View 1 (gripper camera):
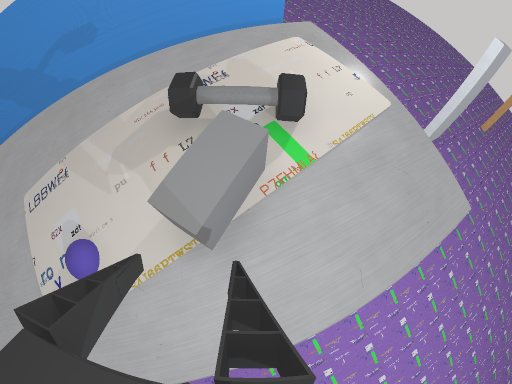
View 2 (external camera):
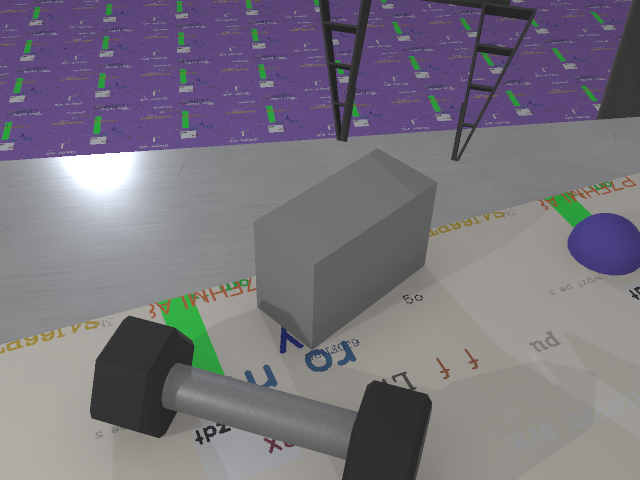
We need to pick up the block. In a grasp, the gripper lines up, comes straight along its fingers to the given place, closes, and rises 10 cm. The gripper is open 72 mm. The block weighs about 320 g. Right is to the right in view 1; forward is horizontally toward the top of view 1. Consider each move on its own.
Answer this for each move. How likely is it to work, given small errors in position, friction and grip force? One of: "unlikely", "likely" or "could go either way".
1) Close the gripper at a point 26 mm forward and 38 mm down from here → unlikely
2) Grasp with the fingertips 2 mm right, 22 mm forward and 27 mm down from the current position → unlikely
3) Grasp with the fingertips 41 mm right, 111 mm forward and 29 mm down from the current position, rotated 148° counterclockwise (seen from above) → likely
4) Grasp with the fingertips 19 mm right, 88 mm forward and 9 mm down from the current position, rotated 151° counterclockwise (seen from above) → likely
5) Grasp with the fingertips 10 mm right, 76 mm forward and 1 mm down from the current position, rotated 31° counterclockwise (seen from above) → unlikely
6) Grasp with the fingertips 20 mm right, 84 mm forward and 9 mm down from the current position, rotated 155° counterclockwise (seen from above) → likely
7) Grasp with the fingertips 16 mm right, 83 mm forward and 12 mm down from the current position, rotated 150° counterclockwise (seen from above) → likely
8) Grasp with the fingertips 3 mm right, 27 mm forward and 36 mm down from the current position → unlikely
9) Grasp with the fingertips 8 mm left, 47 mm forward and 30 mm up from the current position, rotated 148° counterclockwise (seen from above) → unlikely
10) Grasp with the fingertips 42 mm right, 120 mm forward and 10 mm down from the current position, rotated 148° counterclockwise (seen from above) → likely
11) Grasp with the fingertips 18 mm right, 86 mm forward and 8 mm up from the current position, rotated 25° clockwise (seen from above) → likely
